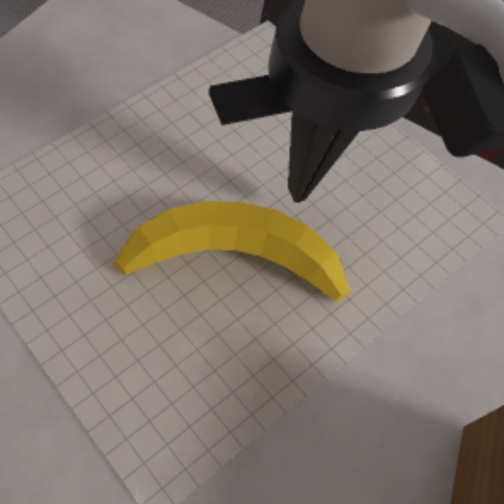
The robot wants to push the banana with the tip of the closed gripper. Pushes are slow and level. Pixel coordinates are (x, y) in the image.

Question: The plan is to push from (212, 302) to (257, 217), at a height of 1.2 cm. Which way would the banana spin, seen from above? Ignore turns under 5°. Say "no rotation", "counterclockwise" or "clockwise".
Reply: counterclockwise
